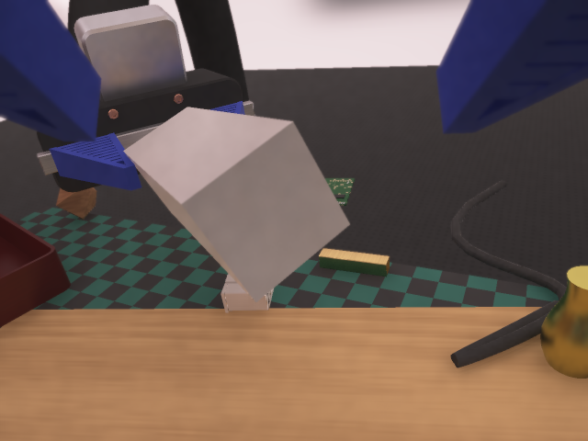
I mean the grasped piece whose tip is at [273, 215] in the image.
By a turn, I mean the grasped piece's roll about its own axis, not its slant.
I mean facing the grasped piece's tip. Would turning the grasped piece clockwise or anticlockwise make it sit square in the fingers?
Clockwise

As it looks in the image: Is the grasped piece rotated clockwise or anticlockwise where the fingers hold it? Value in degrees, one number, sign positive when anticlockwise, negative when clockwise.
+20

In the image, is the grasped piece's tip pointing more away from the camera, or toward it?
Toward
